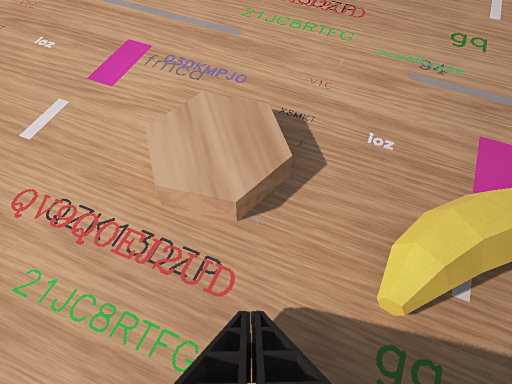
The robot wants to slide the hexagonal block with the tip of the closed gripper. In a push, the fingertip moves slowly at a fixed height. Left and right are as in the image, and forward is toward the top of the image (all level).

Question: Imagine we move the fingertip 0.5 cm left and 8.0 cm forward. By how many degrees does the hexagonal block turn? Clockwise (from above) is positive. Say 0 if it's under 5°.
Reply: -18
